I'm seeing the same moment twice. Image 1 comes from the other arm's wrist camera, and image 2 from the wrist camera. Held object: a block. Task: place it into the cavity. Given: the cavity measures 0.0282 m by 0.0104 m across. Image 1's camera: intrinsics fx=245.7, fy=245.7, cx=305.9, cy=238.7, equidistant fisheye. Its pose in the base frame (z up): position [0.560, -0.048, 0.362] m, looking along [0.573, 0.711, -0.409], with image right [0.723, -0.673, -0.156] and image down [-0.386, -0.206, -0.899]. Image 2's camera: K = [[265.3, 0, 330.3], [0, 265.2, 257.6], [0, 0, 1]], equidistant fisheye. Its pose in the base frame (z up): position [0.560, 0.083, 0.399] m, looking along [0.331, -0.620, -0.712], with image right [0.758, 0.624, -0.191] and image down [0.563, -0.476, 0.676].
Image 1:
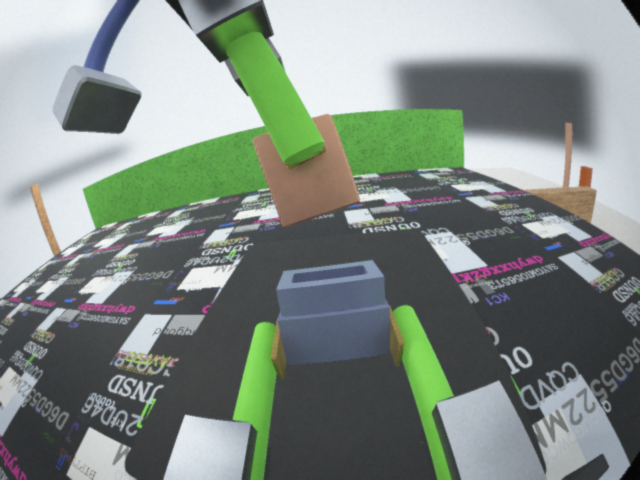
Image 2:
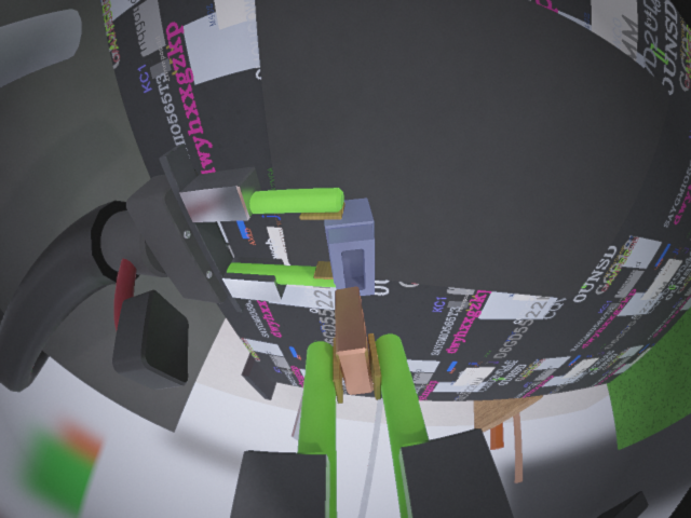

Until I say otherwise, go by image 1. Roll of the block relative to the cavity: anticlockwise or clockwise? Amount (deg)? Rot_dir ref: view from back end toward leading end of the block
4° anticlockwise

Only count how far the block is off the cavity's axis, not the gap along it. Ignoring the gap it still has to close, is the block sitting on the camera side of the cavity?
Yes

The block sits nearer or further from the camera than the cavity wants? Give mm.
Nearer, 3.4 mm.

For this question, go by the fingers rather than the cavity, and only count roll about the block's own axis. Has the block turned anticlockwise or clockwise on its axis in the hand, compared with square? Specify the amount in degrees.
4° anticlockwise

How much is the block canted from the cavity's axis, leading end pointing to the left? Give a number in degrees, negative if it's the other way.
-11

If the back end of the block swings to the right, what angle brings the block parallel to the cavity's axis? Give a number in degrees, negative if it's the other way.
11
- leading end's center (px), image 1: (321, 214)
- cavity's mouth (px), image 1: (329, 274)
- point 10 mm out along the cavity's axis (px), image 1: (326, 248)
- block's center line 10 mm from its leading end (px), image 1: (312, 187)
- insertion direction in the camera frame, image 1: [0.14, 0.97, 0.20]
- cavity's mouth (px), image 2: (354, 271)
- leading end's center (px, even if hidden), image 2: (351, 311)
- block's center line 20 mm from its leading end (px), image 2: (354, 348)
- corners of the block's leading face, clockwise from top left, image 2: (336, 289), (356, 286), (363, 330), (346, 332)
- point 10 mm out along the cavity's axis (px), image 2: (356, 287)
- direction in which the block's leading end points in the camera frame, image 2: [0.00, -0.53, 0.85]
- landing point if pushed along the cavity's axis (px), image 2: (347, 272)
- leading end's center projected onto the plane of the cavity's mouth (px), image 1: (329, 277)

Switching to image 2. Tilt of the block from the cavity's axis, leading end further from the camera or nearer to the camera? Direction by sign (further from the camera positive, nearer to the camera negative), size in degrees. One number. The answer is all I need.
11

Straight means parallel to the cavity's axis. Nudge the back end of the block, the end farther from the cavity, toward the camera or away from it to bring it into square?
Away from it
